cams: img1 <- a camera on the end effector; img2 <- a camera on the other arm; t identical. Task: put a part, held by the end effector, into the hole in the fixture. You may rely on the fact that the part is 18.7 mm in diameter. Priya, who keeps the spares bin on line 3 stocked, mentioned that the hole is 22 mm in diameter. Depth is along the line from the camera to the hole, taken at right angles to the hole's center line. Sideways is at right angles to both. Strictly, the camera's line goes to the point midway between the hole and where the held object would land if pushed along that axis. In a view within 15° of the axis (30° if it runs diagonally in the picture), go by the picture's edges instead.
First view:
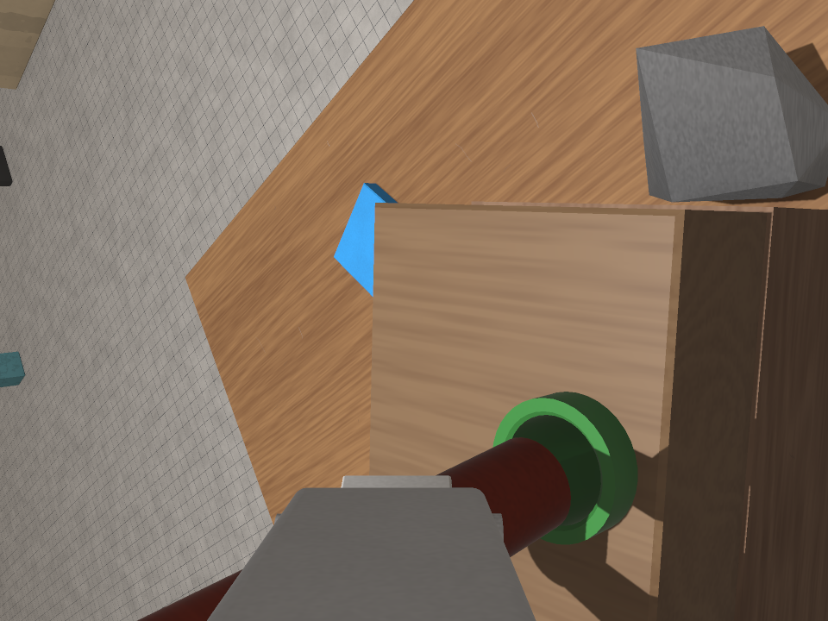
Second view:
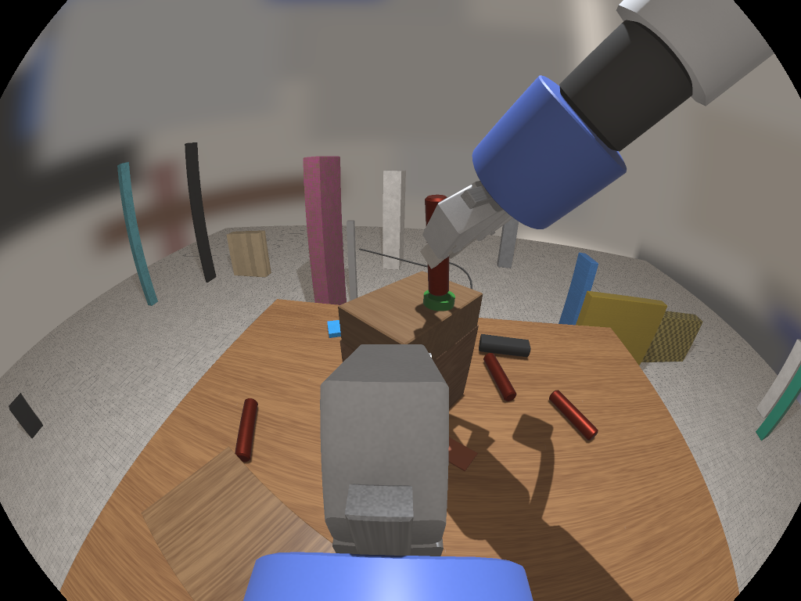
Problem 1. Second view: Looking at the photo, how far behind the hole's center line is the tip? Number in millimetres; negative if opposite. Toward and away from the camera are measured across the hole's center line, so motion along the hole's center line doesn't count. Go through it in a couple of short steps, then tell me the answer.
The second view: tip at [438, 291], hole at [439, 295]
The first view: tip at [536, 480], hole at [549, 471]
Let g be the gap along the axis, d the offset away from the second view's camera, and s the offset to the right in the second view
s ≈ -1.1 mm
In the second view it looks 3.0 mm out along the axis: 0.89 g + 0.45 d = 3.0
In the first view it looks 0.8 mm across the axis (down is positive): -1.0 d - 0.06 s = 0.8
Solving: g = 3.7 mm, d = -0.7 mm
Answer: -0.7

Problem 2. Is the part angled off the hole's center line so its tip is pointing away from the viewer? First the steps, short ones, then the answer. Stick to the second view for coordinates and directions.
If it were straight, the part would be seen about 64° from end-on
It's seen about 59° from end-on
Its rear end leans 64 - 59 = 5° toward the viewer, so its tip points away from the viewer
Answer: Yes

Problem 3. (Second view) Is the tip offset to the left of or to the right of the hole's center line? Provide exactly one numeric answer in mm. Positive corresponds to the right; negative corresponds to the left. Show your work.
Tip at [438, 291], hole at [439, 295]
Gap along the axis ≈ 3.7 mm
Pushed straight in, it lands at [438, 295]
Its miss has a component of 1.2 px to the left
Scale that way ≈ 1.09 px/mm
Offset = 1.2 / 1.09 = 1.1 mm
Answer: -1.1

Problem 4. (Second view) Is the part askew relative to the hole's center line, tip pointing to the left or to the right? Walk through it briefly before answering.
Tip at [438, 291]
50 mm back along its center line: [437, 239]
If it were straight, that would be at [443, 238]
The difference has a component of 5.2 px to the left
At about 1.21 px/mm, that's 5.2 / 1.21 = 4.3 mm
Its rear end leans asin(4.3 / 50) = 5° that way, so its tip points to the right
Answer: Right
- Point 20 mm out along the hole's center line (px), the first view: [485, 494]
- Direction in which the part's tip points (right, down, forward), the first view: [0.71, -0.20, 0.68]
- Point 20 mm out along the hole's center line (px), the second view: [441, 275]
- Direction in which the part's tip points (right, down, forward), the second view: [0.08, 0.84, 0.54]
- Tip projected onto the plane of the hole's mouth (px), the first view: [547, 476]
